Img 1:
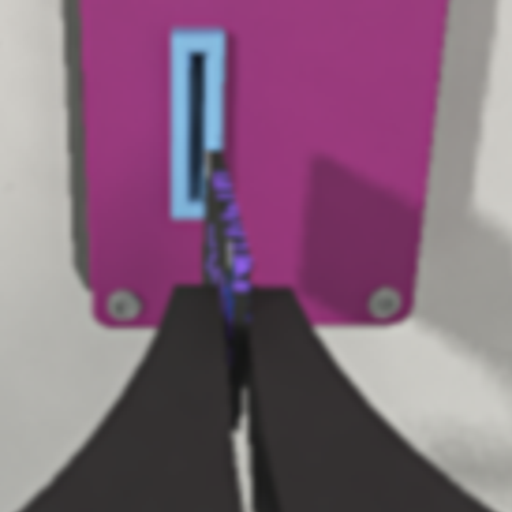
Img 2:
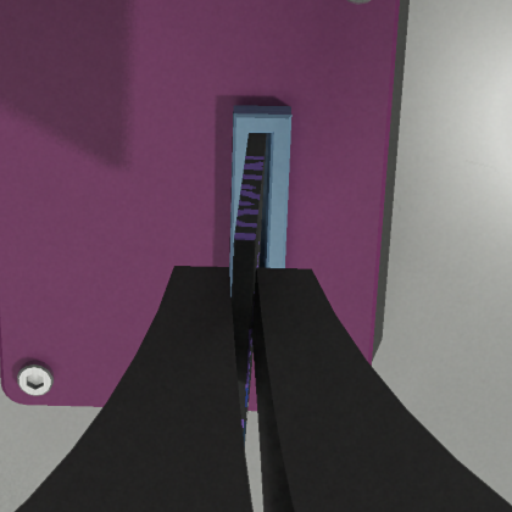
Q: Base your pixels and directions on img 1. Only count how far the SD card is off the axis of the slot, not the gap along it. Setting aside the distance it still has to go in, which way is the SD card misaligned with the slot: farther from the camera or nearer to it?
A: Farther

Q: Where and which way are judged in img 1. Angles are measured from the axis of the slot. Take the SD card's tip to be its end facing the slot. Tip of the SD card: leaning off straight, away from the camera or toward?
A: Toward

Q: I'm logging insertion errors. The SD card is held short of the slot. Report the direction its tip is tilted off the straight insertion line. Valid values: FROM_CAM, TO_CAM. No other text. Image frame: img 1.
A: TO_CAM

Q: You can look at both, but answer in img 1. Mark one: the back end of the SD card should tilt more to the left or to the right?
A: left
